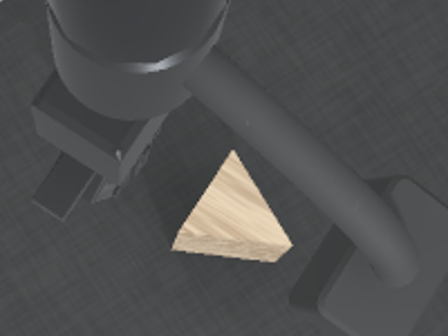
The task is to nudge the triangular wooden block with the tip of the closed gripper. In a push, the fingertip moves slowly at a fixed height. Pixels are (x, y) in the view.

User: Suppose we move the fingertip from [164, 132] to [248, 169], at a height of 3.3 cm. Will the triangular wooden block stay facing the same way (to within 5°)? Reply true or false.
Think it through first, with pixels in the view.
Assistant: In the view, it goes mostly right.
The center of mass is at [228, 219]. Projected to the push's height, it's at [231, 213].
The push's line passes above the center of mass.
Pushing right, above the center of mass, turns it clockwise.
Answer: false
